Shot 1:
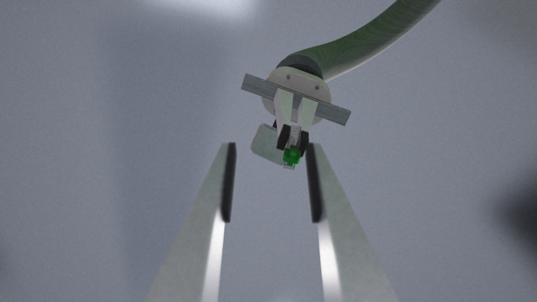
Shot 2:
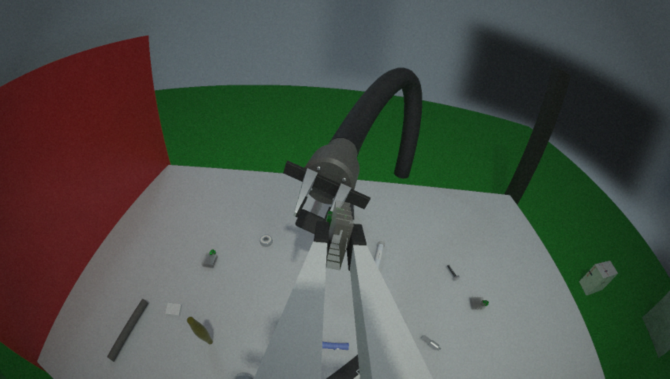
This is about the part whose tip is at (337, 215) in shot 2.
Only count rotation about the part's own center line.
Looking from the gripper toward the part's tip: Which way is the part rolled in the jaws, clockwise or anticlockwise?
clockwise
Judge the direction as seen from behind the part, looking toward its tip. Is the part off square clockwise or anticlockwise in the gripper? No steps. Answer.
clockwise
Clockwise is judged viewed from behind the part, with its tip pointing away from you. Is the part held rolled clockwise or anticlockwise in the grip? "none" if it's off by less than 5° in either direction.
clockwise
